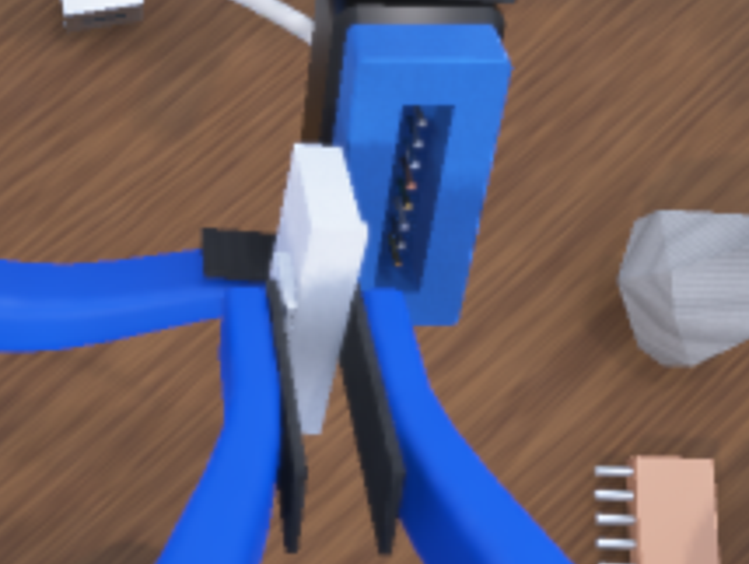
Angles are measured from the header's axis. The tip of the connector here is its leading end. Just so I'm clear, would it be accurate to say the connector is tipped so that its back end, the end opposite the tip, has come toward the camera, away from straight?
Yes
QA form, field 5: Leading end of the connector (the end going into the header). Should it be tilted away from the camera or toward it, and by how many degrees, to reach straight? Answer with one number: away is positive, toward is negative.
-2.4°
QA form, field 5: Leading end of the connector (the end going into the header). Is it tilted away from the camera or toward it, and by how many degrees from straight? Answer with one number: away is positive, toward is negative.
2.4°
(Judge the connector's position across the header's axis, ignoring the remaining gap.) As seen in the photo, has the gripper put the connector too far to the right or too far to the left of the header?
It has put it too far to the left.
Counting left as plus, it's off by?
14 mm
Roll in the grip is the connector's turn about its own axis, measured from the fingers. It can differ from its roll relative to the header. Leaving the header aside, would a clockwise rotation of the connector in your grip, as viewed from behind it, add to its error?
Yes
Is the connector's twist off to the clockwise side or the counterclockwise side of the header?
clockwise
